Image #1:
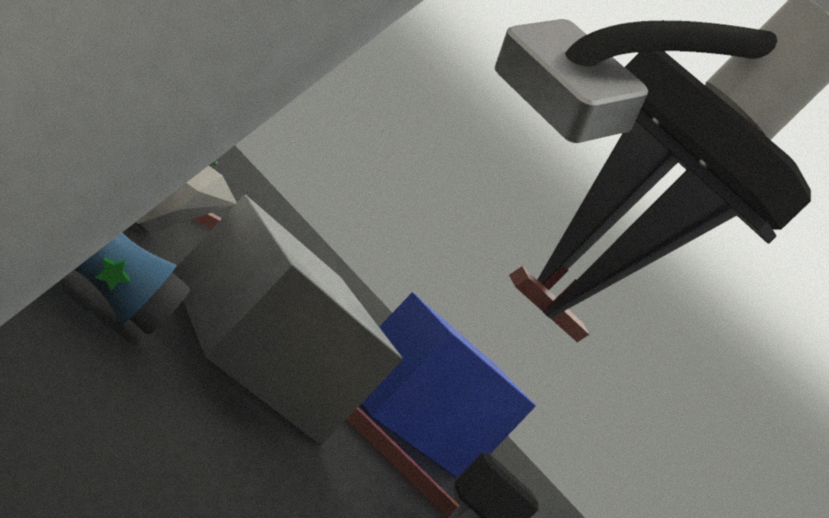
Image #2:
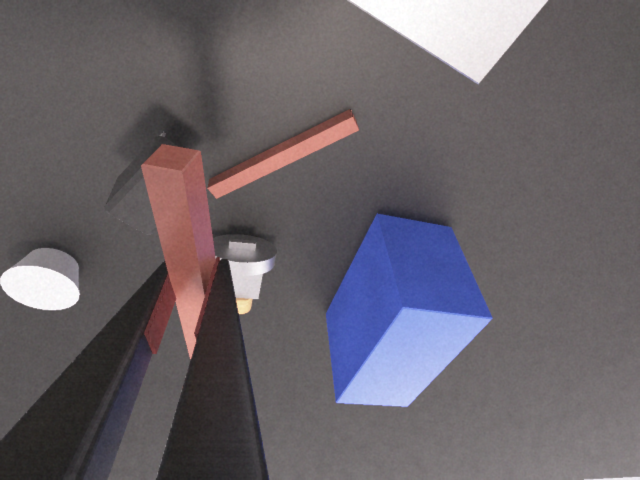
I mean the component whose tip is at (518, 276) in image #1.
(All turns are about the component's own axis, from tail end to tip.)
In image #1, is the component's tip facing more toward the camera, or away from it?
Toward

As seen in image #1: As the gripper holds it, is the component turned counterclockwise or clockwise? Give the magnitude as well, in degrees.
Clockwise, 12°
